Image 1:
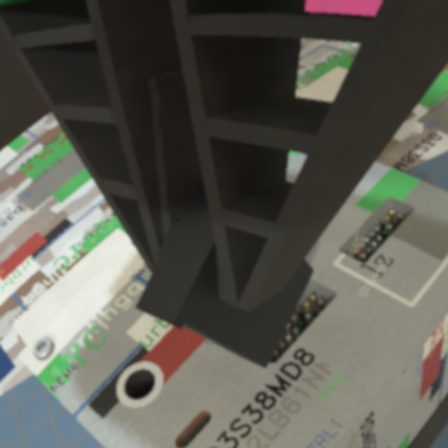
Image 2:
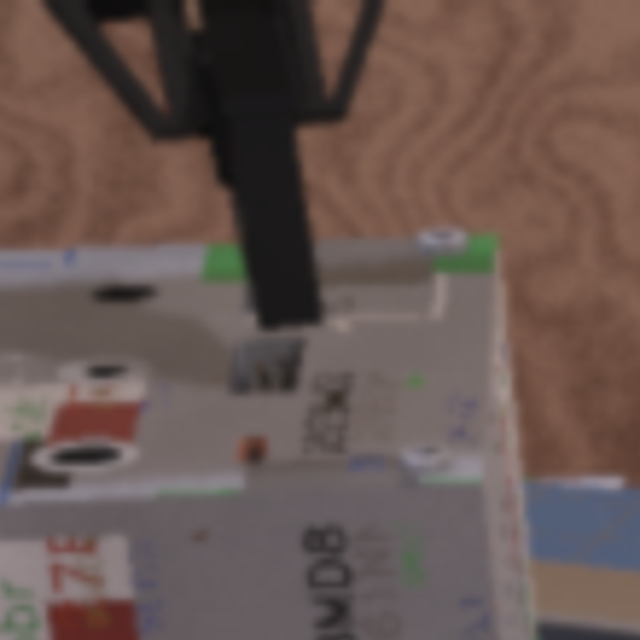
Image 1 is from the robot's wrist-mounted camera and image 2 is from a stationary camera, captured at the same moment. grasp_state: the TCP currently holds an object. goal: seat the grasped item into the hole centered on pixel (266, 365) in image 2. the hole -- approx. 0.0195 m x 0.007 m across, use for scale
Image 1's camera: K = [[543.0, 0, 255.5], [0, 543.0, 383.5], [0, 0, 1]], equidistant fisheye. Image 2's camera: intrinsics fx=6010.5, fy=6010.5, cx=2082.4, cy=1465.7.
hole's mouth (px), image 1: (293, 319)
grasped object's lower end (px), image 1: (276, 312)
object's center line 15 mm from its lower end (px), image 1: (235, 280)
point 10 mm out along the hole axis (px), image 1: (283, 288)
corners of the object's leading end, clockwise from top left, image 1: (284, 258), (315, 269), (267, 369), (236, 355)
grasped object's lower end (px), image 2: (279, 276)
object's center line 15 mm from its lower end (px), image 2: (260, 150)
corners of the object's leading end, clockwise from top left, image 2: (233, 227), (298, 219), (325, 326), (259, 334)
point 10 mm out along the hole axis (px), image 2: (255, 270)
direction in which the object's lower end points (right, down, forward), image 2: [-0.09, 0.70, 0.71]
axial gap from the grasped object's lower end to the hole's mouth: 10.7 mm
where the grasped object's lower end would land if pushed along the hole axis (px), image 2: (291, 378)
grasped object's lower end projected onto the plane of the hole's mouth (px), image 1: (287, 345)

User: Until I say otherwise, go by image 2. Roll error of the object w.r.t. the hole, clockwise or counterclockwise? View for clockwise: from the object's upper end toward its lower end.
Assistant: counterclockwise

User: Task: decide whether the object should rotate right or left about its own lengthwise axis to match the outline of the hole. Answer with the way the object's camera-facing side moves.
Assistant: left

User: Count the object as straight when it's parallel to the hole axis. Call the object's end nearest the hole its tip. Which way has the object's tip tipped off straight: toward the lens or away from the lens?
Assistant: Away from the lens, by 18.8°.

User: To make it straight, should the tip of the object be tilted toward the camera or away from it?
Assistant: The tip should be tilted 18.8° toward the camera.

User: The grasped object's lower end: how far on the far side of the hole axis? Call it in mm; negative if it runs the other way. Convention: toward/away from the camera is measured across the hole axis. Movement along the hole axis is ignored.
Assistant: -5.3

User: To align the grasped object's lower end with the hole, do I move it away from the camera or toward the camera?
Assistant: away

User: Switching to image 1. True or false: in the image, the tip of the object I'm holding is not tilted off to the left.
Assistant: True

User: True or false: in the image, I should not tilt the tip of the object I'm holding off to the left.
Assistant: False
